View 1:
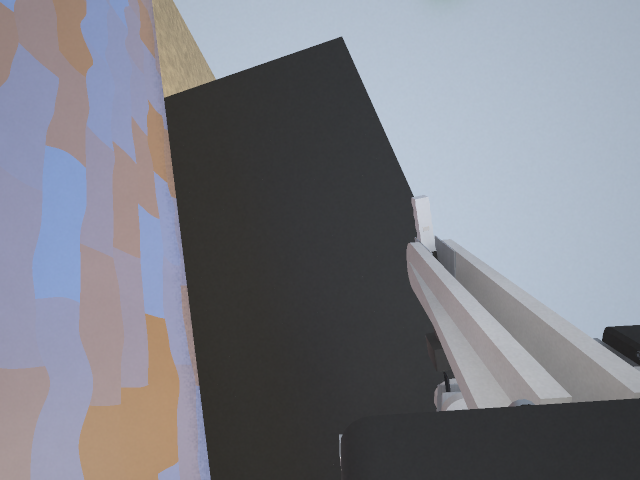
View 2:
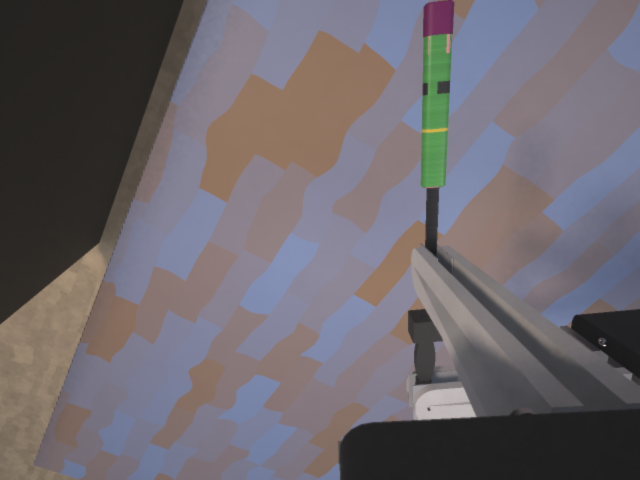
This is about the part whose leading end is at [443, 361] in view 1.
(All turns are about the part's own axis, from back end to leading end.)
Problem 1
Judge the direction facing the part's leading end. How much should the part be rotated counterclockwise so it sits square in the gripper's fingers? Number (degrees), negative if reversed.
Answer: 0.0
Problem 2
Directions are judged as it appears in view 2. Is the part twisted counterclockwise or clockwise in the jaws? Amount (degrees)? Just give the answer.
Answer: 0.0°
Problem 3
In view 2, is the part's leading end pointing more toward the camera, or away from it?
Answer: Toward
